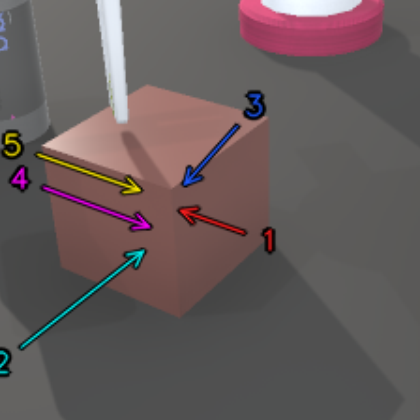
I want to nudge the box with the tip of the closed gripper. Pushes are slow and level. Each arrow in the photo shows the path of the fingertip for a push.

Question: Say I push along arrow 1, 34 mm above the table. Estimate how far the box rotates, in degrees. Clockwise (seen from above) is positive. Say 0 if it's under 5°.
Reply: 10
